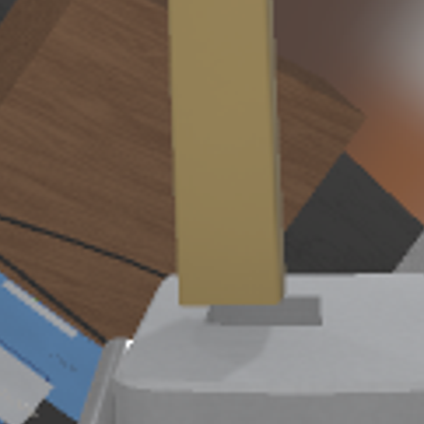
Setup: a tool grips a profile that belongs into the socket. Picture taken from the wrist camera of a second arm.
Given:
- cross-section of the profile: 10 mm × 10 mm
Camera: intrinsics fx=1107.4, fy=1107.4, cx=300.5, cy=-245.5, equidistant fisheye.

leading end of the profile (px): (234, 298)
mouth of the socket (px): (264, 310)
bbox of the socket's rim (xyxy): [203, 295, 322, 325]
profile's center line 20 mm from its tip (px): (225, 107)
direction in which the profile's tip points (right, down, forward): [0.05, 0.94, -0.34]
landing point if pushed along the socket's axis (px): (234, 325)

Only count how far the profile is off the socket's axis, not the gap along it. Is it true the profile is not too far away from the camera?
Yes

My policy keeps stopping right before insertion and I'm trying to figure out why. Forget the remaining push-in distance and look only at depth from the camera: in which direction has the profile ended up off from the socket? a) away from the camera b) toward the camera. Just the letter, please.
b

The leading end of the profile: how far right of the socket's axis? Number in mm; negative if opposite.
-3.1

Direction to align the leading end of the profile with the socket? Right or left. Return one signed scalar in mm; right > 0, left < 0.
3.1

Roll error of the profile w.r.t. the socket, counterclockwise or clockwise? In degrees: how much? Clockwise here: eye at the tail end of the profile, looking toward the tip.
2° clockwise

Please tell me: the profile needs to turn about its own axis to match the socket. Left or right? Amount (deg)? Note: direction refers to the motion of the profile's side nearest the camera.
2° right

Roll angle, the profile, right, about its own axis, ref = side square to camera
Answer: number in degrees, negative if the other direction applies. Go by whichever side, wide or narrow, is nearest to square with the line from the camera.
-6

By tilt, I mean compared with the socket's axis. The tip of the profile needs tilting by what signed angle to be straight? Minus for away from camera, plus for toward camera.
-7°

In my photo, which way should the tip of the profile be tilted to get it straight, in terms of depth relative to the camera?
Away from the camera

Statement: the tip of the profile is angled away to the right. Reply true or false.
true

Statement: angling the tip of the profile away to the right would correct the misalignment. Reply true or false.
false
